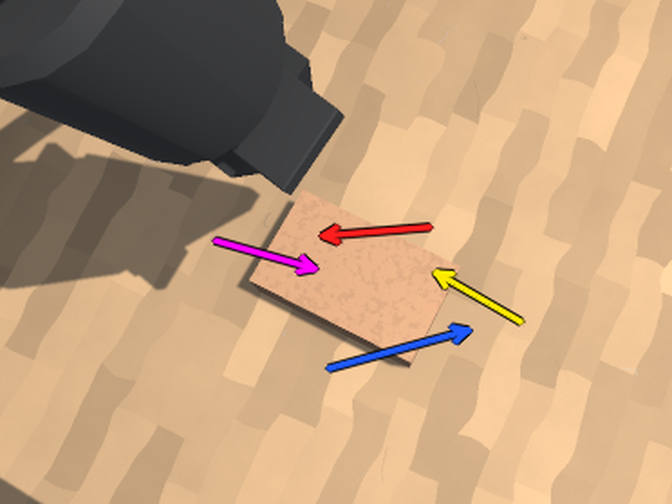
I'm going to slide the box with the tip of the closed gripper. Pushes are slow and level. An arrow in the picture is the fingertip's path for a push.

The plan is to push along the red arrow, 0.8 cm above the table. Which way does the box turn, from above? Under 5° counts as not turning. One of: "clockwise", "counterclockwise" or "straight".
counterclockwise

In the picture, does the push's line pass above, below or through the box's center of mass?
Above it

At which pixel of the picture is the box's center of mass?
(356, 279)

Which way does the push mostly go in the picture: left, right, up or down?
left
